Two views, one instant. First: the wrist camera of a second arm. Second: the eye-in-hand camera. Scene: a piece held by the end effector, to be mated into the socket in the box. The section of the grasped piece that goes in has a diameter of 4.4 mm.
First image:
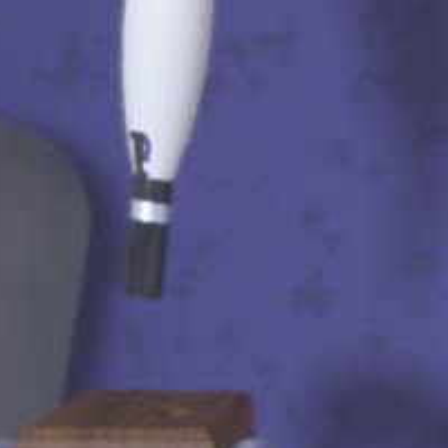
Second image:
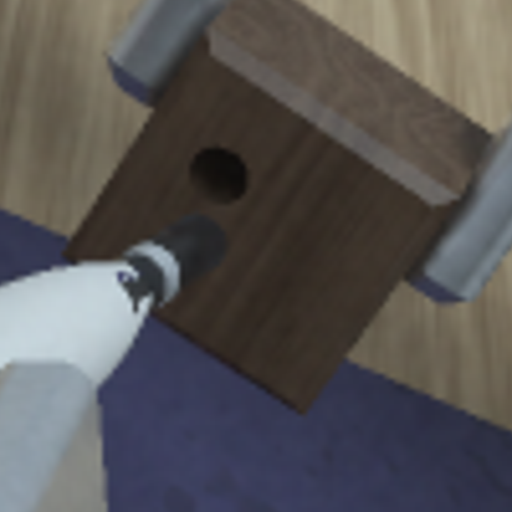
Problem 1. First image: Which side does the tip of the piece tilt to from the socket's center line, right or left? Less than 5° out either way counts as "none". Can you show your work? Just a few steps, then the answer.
Tip at (143, 296)
30 mm back along its center line: (166, 43)
If it were straight, that would be at (126, 39)
The difference has a component of 40.0 px right
At about 9.02 px/mm, that's 40.0 / 9.02 = 4.4 mm
Its tail end leans asin(4.4 / 30) = 8° that way, so its tip points left
Answer: Left
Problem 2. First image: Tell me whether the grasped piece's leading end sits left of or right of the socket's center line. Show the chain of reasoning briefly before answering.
Tip at (143, 296), socket at (173, 412)
Gap along the axis ≈ 15.3 mm
Pushed straight in, it lands at (151, 416)
Its miss has a component of 22.7 px left
Scale that way ≈ 8.18 px/mm
Offset = 22.7 / 8.18 = 2.8 mm
Answer: Left
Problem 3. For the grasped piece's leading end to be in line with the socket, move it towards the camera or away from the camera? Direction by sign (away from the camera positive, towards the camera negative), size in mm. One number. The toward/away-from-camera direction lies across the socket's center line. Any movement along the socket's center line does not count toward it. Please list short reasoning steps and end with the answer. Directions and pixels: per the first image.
The first image: tip at (143, 296), socket at (173, 412)
The second image: tip at (204, 239), socket at (218, 176)
Let g be the gap along the axis, d the offset away from the first image's camera, and s the offset to the right in the first image
s ≈ -2.8 mm
In the first image it looks 14.6 mm out along the axis: 0.97 g + 0.23 d = 14.6
In the second image it looks 4.3 mm out along the axis: 0.42 g + 0.85 d + 0.33 s = 4.3
Solving: g = 15.4 mm, d = -1.5 mm
Answer: 1.5
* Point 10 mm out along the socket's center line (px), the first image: (169, 336)
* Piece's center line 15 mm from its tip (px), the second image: (116, 296)
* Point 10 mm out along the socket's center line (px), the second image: (184, 218)
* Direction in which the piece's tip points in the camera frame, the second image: [0.23, -0.29, 0.93]
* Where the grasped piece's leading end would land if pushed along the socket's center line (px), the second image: (255, 172)
